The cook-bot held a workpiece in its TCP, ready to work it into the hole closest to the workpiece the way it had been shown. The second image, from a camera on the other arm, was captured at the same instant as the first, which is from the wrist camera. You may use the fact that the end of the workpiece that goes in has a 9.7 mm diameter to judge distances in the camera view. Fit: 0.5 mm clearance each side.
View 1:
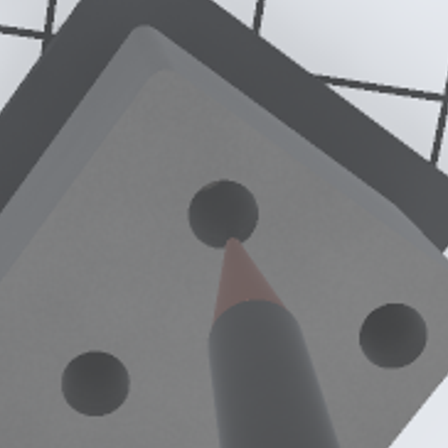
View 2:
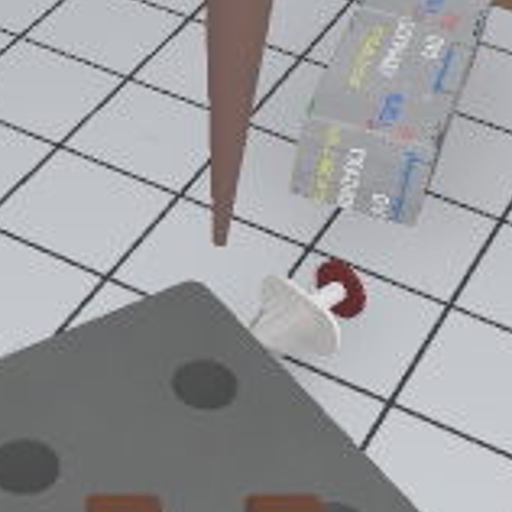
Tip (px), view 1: (233, 245)
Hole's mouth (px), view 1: (223, 214)
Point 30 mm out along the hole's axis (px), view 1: (243, 259)
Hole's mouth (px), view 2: (205, 384)
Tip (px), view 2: (219, 242)
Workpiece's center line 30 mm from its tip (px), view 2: (233, 65)
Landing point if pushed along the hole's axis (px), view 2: (201, 374)
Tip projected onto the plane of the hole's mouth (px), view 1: (215, 203)

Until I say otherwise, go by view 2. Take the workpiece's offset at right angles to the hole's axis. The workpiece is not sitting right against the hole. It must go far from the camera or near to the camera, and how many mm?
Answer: Near to the camera, by 2.0 mm.

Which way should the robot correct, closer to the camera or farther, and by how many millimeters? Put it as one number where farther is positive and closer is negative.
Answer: -2.0 mm

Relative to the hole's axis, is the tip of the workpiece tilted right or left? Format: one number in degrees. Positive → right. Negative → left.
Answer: 2.6

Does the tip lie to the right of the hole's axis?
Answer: No
